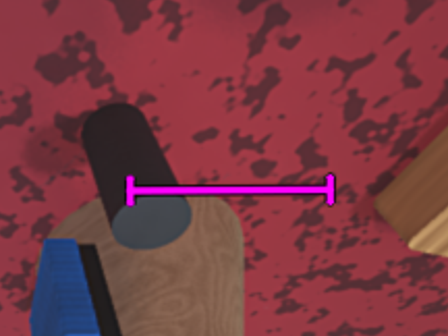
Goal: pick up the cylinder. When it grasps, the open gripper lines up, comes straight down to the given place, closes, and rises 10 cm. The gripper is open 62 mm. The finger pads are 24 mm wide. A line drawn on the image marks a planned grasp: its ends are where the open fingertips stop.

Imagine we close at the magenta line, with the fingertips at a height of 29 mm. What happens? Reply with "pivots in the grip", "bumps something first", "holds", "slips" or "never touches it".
bumps something first
